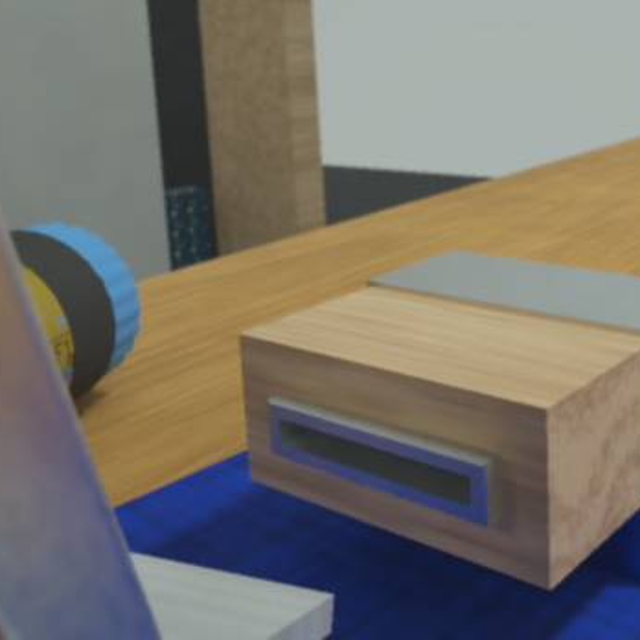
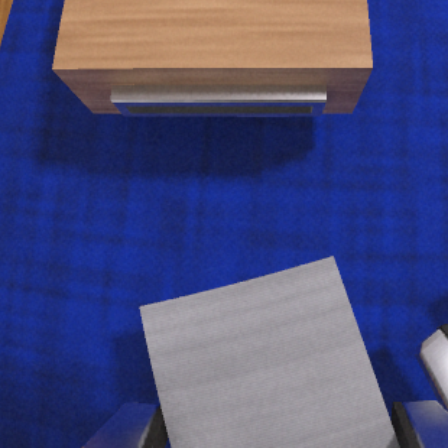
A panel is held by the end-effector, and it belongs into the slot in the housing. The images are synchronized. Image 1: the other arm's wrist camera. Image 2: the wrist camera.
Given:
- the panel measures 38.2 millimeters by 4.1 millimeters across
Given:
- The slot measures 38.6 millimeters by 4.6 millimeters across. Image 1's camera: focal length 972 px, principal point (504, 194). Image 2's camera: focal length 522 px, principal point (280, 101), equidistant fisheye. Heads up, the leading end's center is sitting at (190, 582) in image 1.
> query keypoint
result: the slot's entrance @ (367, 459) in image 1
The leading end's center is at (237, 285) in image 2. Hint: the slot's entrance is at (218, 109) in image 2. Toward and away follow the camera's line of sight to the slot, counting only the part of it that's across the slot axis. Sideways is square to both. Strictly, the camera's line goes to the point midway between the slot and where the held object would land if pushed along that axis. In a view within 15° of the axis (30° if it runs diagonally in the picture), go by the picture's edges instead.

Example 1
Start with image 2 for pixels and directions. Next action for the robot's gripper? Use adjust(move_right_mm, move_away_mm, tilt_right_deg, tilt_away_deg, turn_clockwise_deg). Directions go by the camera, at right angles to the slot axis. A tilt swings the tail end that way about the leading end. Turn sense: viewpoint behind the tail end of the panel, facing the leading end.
adjust(-4.2, 0.3, -14, 16, 1)
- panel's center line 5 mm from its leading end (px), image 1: (162, 596)
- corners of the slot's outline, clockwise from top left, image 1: (278, 417), (470, 477), (471, 507), (280, 444)
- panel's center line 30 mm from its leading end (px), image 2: (280, 436)
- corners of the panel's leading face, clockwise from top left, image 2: (139, 306), (333, 255), (332, 261), (145, 310)
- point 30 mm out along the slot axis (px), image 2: (215, 257)
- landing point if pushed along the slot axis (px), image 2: (239, 109)
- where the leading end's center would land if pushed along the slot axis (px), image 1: (389, 466)
